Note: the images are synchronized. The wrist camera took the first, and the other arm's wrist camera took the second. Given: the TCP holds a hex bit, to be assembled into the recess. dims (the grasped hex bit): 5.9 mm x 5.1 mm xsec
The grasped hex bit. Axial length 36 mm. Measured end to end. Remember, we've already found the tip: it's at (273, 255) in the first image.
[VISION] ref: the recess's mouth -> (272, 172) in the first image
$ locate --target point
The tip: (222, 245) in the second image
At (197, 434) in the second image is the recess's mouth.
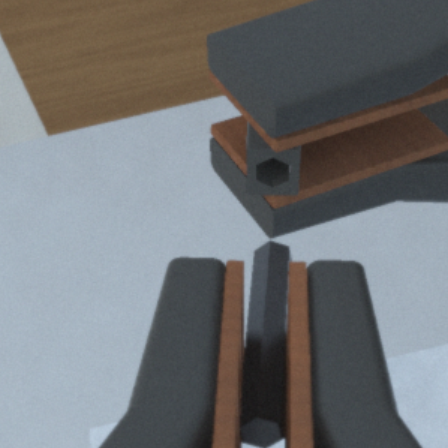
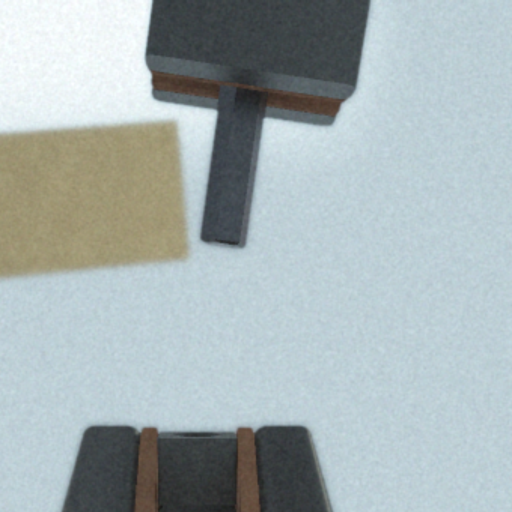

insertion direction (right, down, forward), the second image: [0.00, 0.99, 0.10]
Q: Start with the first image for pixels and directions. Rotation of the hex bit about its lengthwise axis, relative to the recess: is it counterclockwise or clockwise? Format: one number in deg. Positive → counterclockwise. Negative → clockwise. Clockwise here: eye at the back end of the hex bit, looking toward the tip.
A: 11
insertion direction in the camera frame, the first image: [-0.02, -0.69, 0.72]
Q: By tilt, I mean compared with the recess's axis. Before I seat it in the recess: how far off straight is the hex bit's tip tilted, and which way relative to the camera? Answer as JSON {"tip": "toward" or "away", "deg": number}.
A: {"tip": "away", "deg": 8}
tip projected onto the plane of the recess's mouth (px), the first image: (274, 157)
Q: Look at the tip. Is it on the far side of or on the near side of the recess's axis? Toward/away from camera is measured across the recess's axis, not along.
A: near side
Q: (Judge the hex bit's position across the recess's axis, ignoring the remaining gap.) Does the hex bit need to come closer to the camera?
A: No.
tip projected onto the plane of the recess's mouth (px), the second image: (221, 434)
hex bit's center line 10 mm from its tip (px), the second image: (234, 162)
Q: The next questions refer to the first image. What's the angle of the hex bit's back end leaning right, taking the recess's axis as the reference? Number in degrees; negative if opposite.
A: -2
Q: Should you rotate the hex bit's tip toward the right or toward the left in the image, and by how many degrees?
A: Toward the left, 2°
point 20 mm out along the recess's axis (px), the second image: (197, 270)
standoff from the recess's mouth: 23.0 mm
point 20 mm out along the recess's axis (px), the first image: (271, 256)
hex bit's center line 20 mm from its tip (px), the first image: (267, 344)
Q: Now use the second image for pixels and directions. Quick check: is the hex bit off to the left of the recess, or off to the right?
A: It's off to the right.
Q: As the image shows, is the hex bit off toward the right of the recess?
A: Yes
